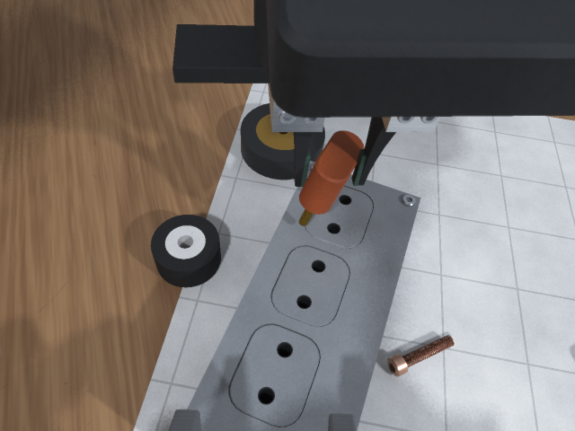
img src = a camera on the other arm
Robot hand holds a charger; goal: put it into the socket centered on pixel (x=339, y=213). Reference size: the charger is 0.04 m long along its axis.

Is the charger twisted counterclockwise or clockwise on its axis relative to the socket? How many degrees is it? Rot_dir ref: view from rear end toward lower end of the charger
Clockwise, 4.4 degrees

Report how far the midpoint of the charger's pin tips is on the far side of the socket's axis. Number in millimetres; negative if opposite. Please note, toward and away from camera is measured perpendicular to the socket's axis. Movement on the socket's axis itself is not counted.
-4.7

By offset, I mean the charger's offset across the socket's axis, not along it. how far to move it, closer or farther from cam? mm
farther, 4.7 mm

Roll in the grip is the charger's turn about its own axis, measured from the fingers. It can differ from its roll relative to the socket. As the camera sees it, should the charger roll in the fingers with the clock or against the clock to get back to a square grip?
against the clock

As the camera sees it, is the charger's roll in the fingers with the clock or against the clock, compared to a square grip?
with the clock

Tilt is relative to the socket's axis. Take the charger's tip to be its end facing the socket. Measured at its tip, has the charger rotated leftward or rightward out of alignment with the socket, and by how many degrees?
Leftward, 11.8°

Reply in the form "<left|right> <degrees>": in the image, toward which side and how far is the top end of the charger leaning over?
right 11.8

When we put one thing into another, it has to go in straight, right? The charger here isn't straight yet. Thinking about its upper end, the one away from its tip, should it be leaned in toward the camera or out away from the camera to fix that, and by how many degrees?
In toward the camera, 4.1 degrees.

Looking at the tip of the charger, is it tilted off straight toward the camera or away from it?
Toward

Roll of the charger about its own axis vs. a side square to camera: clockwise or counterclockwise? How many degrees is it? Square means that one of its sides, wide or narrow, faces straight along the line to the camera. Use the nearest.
Clockwise, 1.3 degrees
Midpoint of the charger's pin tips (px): x=310, y=210
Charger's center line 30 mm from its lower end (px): x=333, y=169
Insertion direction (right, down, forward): [-0.07, 0.58, 0.81]
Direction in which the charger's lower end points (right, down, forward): [-0.29, 0.58, 0.77]
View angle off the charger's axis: 42.0 degrees
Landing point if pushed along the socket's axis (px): x=309, y=214
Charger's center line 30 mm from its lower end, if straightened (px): x=318, y=168
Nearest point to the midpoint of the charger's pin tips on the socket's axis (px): x=340, y=209
